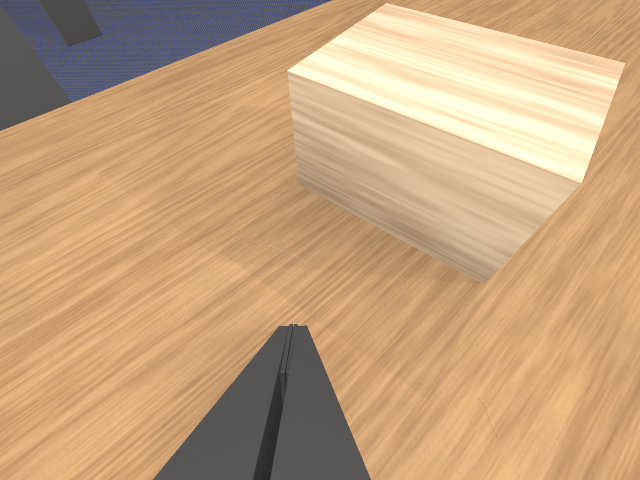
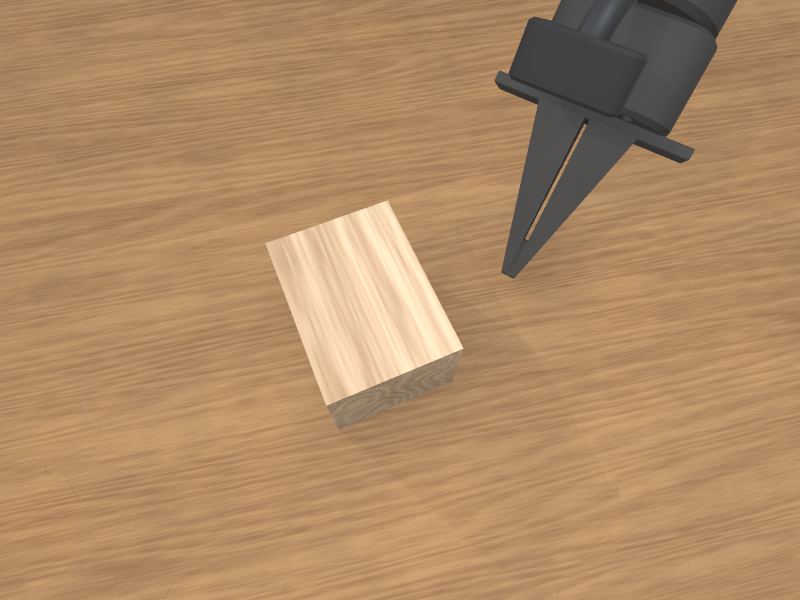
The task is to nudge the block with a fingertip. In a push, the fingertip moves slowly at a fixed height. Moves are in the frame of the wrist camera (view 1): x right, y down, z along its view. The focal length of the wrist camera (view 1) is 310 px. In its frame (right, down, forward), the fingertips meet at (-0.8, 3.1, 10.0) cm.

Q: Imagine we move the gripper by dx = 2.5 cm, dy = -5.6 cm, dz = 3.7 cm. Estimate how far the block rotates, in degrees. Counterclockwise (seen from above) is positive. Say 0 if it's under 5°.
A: -14
